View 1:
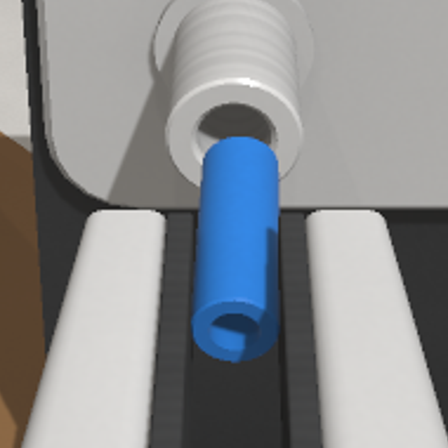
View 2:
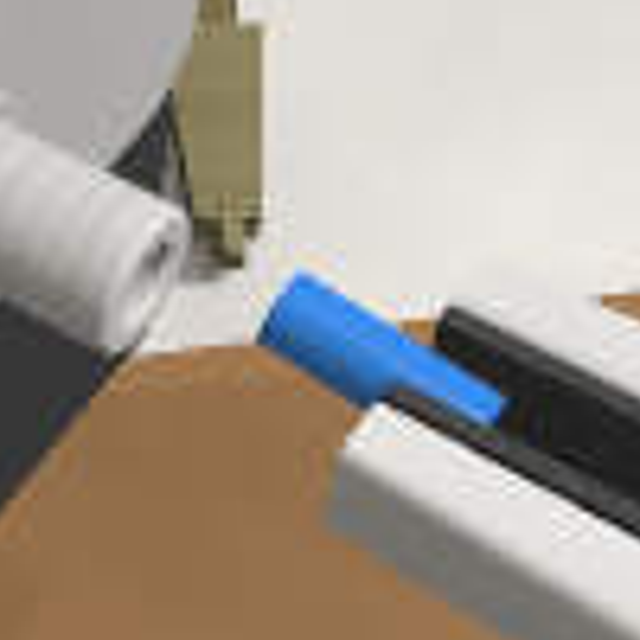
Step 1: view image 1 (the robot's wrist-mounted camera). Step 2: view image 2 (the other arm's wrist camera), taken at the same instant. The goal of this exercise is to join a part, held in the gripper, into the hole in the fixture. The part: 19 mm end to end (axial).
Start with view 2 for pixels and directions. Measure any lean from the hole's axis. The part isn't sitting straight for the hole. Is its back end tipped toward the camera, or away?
Away
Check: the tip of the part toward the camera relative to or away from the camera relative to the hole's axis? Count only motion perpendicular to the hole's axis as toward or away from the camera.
Toward
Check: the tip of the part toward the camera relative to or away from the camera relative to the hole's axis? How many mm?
Toward, 3.6 mm
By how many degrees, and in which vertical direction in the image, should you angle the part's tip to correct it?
5° down
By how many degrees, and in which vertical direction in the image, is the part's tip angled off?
5° up
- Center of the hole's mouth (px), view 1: x=234, y=140
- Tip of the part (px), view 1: x=240, y=166
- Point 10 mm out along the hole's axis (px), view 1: x=233, y=201
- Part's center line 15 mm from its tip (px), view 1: x=235, y=293
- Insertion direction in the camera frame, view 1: [0.00, -0.38, 0.93]
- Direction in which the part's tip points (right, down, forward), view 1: [0.03, -0.48, 0.88]
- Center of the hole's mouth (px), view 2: x=148, y=284
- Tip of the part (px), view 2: x=280, y=306
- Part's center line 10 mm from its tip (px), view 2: x=386, y=373
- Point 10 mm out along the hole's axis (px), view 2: x=251, y=338
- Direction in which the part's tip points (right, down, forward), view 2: [-0.80, -0.55, 0.26]
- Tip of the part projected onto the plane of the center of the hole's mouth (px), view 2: x=155, y=242
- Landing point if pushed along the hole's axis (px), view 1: x=240, y=97
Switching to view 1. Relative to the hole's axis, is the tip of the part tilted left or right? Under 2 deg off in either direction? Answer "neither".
neither
